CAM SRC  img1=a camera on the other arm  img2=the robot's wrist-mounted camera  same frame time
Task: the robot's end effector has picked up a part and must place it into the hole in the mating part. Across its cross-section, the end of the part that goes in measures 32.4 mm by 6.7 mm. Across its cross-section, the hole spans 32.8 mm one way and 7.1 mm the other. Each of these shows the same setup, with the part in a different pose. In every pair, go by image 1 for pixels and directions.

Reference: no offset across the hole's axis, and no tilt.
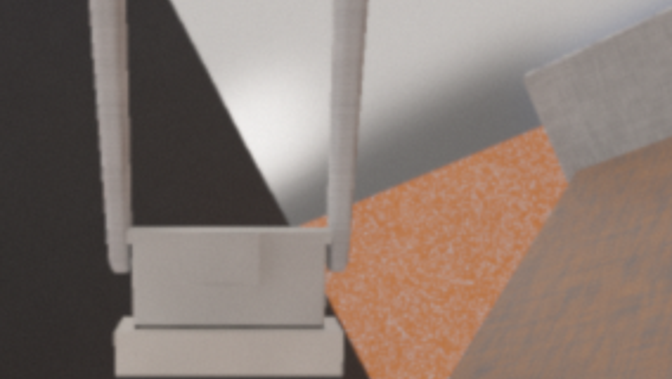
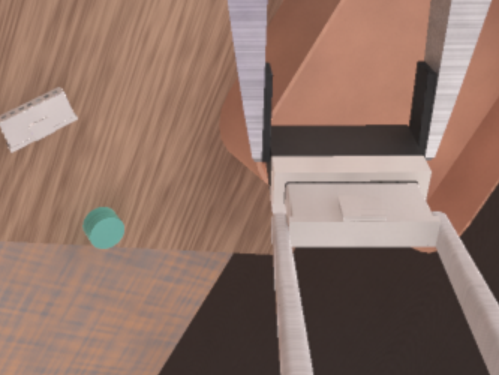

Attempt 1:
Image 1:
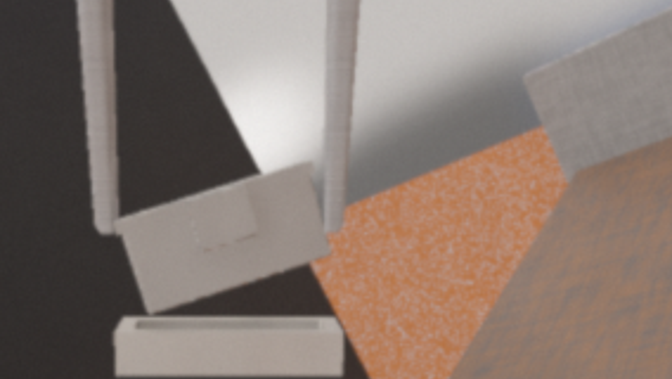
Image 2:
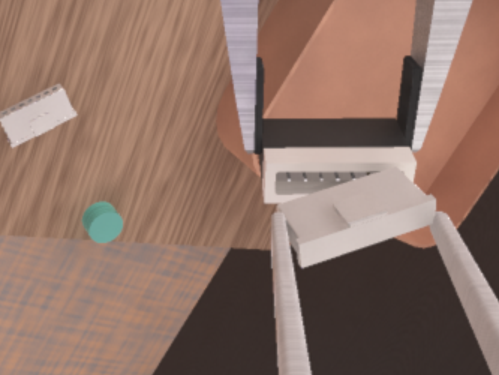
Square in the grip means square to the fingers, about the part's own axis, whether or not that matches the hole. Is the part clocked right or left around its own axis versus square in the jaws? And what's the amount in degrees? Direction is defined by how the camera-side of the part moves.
Right, 9°
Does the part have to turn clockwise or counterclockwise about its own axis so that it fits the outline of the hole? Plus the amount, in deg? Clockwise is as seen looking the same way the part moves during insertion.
Clockwise, 9°
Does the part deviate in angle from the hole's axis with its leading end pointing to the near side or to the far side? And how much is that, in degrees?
0°
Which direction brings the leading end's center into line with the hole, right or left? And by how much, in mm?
Left, 1.6 mm
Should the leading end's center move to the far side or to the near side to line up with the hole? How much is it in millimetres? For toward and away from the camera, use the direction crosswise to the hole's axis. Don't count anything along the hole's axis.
Far side, 1.5 mm
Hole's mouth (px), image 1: [229, 324]
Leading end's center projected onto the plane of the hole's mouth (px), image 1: [238, 326]
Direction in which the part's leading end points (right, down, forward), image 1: [0.29, 0.93, 0.22]
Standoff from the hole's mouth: 7.6 mm

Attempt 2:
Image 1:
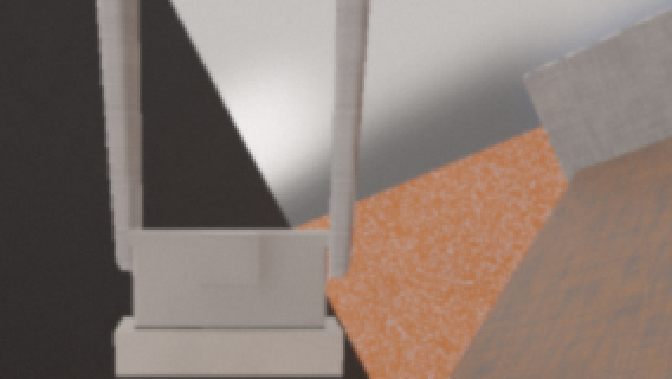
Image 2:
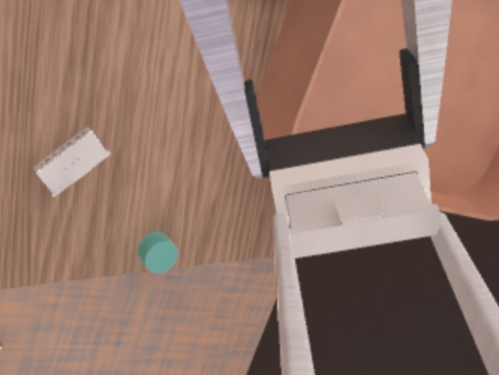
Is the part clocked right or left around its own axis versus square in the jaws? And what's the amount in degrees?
Right, 12°
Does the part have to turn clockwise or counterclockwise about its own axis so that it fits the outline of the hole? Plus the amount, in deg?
0°
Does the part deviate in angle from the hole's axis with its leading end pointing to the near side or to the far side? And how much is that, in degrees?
0°
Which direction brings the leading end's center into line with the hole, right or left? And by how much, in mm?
Left, 0.1 mm
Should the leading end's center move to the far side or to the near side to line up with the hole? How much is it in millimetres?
Far side, 0.2 mm
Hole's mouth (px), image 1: [229, 324]
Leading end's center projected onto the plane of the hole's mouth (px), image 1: [229, 324]
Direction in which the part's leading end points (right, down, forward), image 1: [0.00, 0.97, 0.23]
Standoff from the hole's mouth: 0.2 mm
